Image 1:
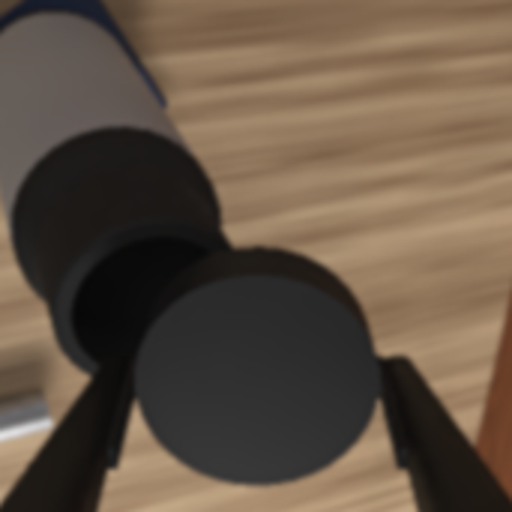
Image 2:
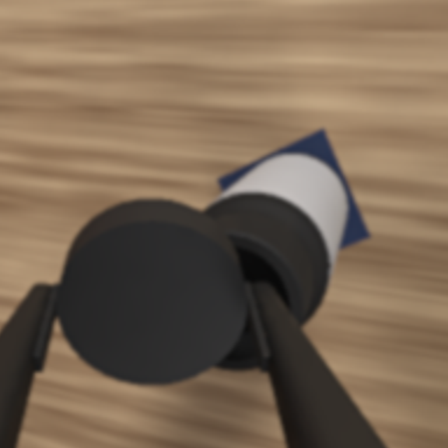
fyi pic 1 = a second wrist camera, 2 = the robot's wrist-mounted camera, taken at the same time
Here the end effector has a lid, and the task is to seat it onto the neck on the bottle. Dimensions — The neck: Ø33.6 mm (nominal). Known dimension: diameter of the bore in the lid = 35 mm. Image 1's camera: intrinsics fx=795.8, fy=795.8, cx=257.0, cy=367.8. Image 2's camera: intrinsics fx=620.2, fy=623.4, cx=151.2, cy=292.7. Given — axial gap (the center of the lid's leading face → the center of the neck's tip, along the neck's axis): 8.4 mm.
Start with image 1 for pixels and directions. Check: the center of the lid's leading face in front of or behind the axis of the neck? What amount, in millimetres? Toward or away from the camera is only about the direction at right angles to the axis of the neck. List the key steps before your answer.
Image 1: leading end at [257, 352], neck at [154, 310]
Image 2: leading end at [151, 281], neck at [227, 304]
Let g be the gap along the axis, d the offset away from image 1's camera, and s the offset to the right in image 1
s ≈ 12.2 mm
In image 1 it looks 13.2 mm out along the axis: 0.59 g + 0.8 d - 0.06 s = 13.2
In image 2 it looks 4.8 mm out along the axis: 0.41 g - 0.62 d + 0.67 s = 4.8
Solving: g = 8.6 mm, d = 11.1 mm
Answer: Behind, 11.1 mm

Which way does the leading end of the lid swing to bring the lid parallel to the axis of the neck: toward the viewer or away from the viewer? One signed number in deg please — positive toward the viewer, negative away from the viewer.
16

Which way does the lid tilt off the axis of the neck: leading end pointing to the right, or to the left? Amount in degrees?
Right, 15°

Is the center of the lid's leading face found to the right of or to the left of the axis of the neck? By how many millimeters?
Right, 12.2 mm
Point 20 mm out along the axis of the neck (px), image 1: [186, 384]
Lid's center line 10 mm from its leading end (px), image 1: [257, 382]
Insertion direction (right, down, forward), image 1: [-0.33, -0.60, 0.73]
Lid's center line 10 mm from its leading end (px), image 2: [151, 304]
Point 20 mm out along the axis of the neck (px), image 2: [204, 339]
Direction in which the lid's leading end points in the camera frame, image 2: [0.00, -0.50, 0.87]
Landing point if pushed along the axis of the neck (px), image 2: [163, 269]
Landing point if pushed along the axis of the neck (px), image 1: [241, 324]

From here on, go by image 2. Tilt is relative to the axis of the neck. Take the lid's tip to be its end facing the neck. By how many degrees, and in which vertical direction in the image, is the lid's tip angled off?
10° up

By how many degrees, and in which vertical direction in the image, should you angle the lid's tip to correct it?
10° down
